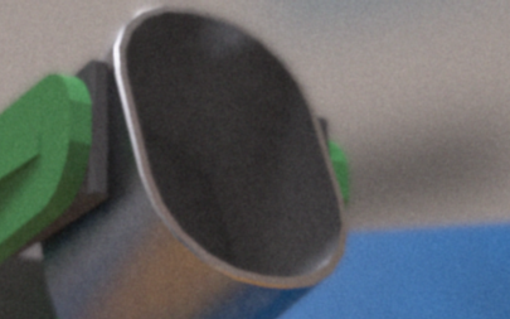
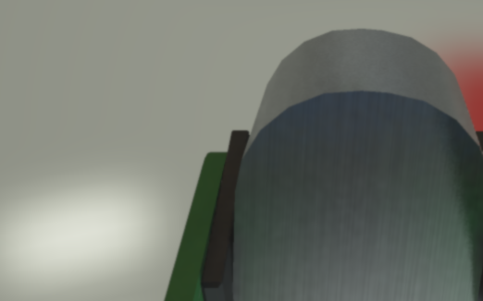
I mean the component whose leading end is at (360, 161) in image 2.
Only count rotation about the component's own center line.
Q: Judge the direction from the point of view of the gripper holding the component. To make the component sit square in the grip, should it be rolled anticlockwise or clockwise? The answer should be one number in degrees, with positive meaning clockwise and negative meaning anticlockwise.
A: -4
